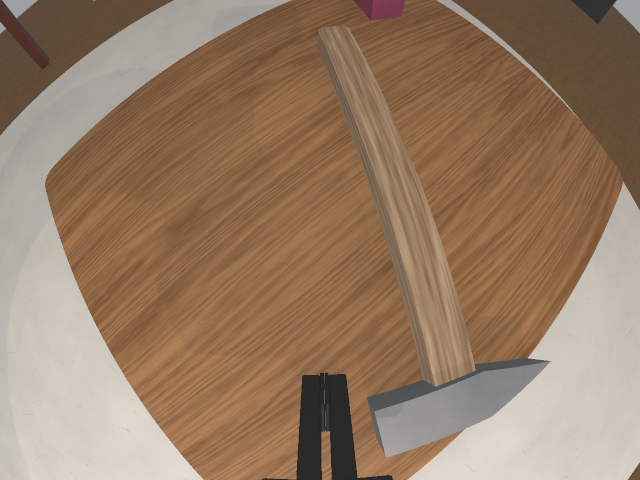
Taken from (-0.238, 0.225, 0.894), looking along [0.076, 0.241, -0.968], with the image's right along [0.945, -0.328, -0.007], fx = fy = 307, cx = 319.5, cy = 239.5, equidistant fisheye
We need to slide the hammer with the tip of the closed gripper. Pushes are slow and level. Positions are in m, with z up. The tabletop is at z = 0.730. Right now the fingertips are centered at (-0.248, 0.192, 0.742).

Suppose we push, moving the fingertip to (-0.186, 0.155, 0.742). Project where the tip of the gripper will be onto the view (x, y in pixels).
(458, 402)

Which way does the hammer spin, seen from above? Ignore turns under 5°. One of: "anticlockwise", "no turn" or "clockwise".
anticlockwise
